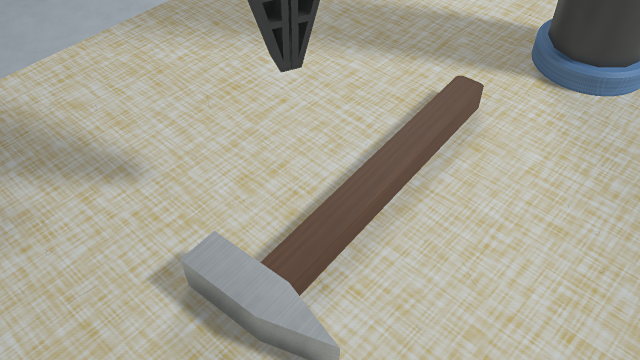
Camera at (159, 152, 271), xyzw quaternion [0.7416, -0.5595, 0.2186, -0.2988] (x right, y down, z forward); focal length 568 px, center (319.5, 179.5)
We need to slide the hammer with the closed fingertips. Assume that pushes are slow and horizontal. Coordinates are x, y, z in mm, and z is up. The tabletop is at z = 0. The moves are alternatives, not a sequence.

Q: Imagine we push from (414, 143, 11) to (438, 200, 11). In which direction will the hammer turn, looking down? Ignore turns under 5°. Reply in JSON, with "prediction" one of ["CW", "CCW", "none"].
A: {"prediction": "CCW"}

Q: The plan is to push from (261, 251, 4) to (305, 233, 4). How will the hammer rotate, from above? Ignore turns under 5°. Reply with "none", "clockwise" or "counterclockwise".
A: none

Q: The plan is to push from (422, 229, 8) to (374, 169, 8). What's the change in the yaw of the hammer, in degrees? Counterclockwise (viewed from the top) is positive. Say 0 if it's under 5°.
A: -29

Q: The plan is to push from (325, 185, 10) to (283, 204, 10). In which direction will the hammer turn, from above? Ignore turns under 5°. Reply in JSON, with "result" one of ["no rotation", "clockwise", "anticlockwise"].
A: {"result": "clockwise"}

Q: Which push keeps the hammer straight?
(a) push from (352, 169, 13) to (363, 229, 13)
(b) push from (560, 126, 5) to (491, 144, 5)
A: (b)

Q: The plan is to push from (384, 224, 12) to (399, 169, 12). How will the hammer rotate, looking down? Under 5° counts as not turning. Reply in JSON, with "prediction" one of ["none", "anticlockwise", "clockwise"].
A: {"prediction": "clockwise"}

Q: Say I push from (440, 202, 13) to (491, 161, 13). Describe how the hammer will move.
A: It slides along with almost no turn.
